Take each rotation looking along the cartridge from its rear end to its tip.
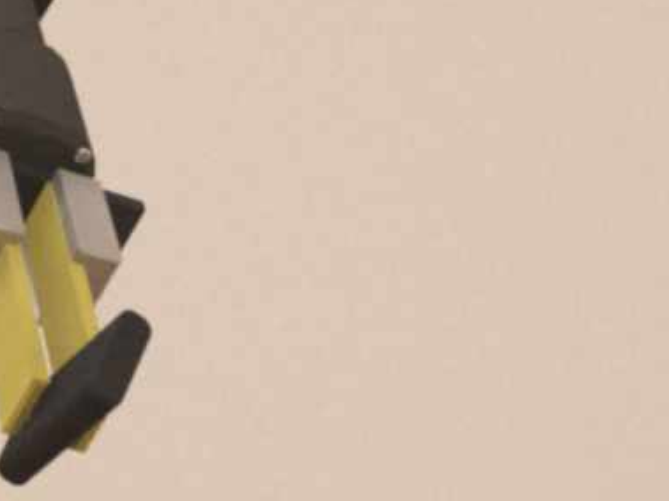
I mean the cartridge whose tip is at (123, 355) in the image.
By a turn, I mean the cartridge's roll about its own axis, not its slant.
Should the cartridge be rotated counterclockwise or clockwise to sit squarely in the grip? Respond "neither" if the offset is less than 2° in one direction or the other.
clockwise
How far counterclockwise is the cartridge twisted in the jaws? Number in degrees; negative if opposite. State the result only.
22.2
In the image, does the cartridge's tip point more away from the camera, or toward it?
toward
